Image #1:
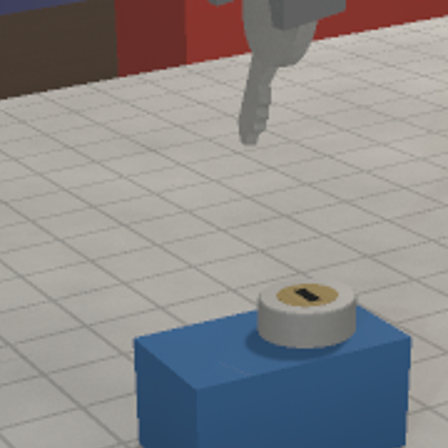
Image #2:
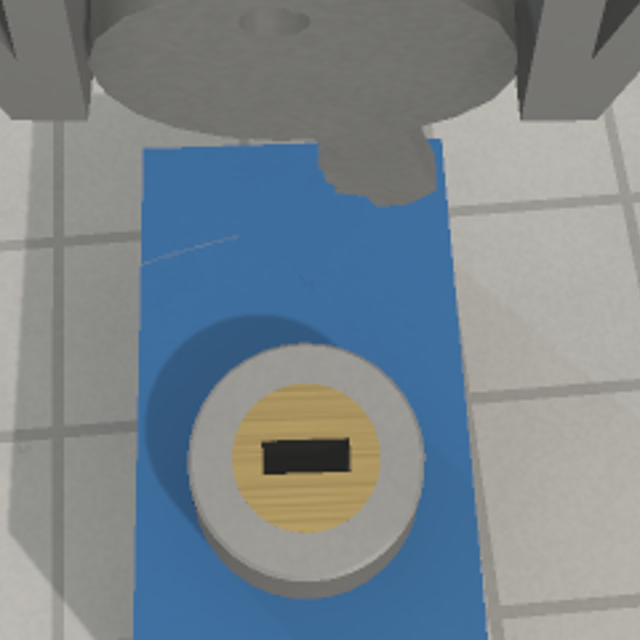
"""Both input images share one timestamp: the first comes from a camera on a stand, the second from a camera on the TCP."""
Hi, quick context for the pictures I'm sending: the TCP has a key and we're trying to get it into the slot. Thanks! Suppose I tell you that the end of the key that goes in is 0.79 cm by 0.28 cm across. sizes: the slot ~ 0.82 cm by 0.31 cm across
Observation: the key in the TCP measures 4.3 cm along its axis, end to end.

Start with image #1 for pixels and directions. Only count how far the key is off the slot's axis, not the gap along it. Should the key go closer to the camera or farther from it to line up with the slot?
Closer

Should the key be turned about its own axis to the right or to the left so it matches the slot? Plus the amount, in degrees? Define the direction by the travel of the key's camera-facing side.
2 degrees right

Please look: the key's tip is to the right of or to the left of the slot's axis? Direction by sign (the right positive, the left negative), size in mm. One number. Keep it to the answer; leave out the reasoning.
-13

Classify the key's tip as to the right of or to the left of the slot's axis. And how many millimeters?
13 mm left

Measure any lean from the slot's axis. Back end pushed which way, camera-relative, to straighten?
Away from the camera.
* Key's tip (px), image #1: (248, 143)
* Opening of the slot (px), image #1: (307, 295)
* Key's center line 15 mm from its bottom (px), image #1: (263, 75)
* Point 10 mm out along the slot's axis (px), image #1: (307, 252)
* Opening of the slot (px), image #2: (306, 456)
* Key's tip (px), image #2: (391, 188)
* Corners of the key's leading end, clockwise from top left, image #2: (375, 172), (405, 170), (407, 204), (377, 206)
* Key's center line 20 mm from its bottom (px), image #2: (340, 102)
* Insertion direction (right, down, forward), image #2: [0.00, 0.53, 0.85]
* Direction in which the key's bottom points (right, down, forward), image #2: [0.22, 0.40, 0.89]
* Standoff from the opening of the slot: 35 mm
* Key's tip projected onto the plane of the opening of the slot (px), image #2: (374, 338)
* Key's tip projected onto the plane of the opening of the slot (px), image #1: (249, 295)
